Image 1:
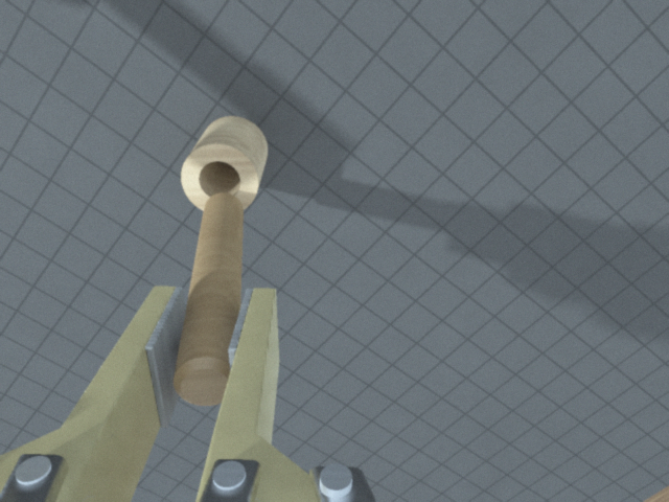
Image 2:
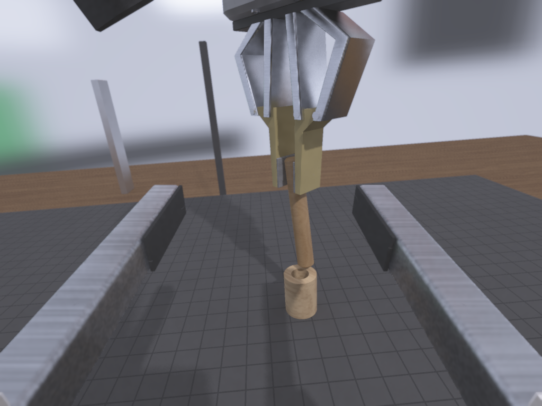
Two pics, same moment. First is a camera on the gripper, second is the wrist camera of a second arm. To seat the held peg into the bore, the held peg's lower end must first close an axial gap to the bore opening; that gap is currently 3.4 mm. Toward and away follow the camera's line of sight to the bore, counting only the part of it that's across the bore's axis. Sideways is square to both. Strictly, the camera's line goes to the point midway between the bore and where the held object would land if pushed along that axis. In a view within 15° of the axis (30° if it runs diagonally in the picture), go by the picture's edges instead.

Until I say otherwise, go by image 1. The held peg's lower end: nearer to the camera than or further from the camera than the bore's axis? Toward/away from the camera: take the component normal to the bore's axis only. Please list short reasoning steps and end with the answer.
Image 1: tip at (224, 208), bore at (219, 181)
Image 2: tip at (306, 264), bore at (300, 273)
Let g be the gap along the axis, d the offset away from image 1's camera, and s the offset to the right in image 1
s ≈ 4.9 mm
In image 1 it looks 7.8 mm out along the axis: 0.41 g + 0.91 d - 0.03 s = 7.8
In image 2 it looks 6.9 mm out along the axis: 0.81 g + 0.21 d + 0.54 s = 6.9
Solving: g = 3.4 mm, d = 7.2 mm
Answer: further

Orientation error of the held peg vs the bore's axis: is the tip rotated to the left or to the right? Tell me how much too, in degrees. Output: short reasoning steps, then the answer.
Tip at (224, 208)
50 mm back along its center line: (215, 288)
If it were straight, that would be at (192, 288)
The difference has a component of 21.5 px to the right
At about 3.92 px/mm, that's 21.5 / 3.92 = 5.5 mm
Its rear end leans asin(5.5 / 50) = 6° that way, so its tip points to the left
Answer: left, 6°

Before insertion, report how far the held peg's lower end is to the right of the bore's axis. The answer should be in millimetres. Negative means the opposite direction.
4.9
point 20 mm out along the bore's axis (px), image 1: (208, 205)
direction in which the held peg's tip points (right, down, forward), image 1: [-0.13, -0.48, 0.87]
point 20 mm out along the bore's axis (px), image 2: (299, 251)
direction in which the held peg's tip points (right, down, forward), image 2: [0.14, 0.95, 0.28]
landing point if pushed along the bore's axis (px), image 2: (306, 268)
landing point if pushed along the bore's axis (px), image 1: (225, 204)

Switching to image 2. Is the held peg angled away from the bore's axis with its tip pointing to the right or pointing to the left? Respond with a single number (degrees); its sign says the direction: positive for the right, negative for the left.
5

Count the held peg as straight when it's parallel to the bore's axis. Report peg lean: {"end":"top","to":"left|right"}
{"end":"top","to":"left"}
